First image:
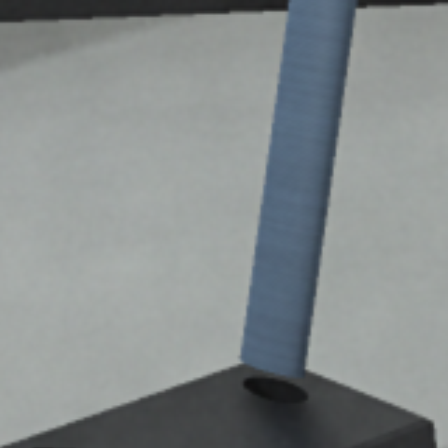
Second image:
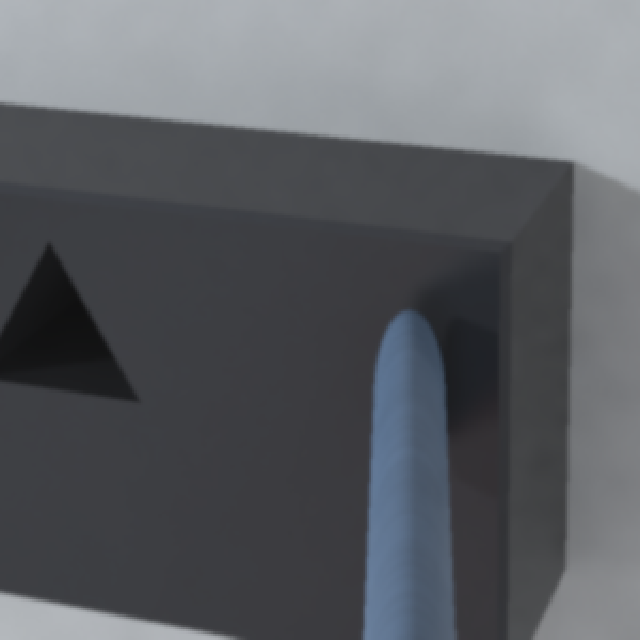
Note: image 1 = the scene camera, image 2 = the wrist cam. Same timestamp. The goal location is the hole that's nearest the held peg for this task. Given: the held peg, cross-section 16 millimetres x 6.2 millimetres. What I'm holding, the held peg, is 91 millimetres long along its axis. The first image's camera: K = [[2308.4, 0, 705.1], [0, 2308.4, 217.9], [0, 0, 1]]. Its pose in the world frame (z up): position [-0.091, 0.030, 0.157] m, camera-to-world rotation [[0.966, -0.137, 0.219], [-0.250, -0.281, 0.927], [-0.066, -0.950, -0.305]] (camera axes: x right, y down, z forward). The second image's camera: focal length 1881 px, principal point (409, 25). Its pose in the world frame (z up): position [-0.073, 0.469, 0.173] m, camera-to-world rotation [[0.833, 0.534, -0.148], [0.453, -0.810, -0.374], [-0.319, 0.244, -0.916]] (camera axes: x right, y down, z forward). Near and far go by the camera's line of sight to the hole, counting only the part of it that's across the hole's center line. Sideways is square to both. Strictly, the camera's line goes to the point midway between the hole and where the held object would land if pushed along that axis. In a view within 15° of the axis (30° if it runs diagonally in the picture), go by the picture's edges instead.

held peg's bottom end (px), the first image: (271, 367)
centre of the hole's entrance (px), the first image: (275, 389)
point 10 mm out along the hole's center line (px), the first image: (267, 330)
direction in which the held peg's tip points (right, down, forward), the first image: [-0.15, 0.99, 0.06]
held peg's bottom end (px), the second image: (409, 394)
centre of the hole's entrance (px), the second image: (413, 393)
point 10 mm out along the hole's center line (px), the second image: (376, 442)
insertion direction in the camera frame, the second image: [0.32, -0.24, 0.92]
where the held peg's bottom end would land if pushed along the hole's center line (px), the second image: (420, 379)
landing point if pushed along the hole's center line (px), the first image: (274, 386)
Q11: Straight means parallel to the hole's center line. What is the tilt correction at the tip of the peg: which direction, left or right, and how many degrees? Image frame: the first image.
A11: Right, 15°
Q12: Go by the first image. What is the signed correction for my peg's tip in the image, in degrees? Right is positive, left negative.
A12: 15°
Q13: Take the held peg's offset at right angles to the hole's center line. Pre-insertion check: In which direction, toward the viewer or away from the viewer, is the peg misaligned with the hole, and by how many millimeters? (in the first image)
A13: Away from the viewer, 1.6 mm
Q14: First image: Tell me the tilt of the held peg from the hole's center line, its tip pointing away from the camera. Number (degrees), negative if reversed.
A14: -11
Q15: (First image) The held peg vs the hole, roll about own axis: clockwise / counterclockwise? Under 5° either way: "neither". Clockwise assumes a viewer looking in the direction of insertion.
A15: neither
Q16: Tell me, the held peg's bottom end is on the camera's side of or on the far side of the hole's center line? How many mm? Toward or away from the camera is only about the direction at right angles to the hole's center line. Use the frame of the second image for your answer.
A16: camera's side, 1.6 mm
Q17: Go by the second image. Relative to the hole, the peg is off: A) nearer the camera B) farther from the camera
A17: A
